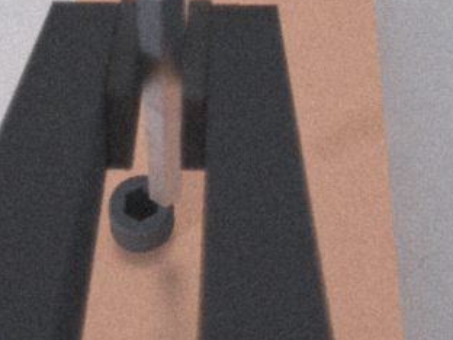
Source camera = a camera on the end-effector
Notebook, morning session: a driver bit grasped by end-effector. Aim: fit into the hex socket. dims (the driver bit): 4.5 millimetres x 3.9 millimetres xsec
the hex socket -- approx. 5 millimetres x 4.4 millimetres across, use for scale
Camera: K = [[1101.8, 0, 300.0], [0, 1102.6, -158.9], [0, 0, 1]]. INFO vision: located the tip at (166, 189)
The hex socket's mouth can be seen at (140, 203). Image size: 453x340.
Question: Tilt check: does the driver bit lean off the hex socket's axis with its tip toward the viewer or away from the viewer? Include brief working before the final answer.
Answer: If it were straight, the driver bit would be seen about 26° from end-on
It's seen about 17° from end-on
Its upper end leans 26 - 17 = 9° toward the viewer, so its tip points away from the viewer
Answer: Away

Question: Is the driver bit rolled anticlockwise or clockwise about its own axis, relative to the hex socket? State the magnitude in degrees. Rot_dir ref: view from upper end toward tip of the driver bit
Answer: 0°

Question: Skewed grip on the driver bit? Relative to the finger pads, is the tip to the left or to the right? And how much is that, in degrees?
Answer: 1° left

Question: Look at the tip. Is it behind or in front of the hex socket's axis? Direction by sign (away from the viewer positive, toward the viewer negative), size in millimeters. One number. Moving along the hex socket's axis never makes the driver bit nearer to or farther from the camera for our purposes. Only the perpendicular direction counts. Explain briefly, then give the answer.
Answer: Tip at (166, 189), hex socket at (140, 203)
Gap along the axis ≈ 7.7 mm
Pushed straight in, it lands at (167, 217)
Its miss has a component of 16.6 px toward the viewer
Scale that way ≈ 7.28 px/mm
Offset = 16.6 / 7.28 = 2.3 mm
Answer: -2.3

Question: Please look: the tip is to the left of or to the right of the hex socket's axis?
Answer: Right

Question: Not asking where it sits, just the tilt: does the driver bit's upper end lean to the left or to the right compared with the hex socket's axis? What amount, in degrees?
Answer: 0°

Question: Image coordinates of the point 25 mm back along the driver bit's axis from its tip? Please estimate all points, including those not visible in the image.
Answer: (164, 119)

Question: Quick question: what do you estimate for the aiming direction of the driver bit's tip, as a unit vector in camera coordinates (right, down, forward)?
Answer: [-0.09, 0.56, 0.82]

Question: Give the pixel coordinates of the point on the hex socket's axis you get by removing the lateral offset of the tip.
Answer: (138, 175)
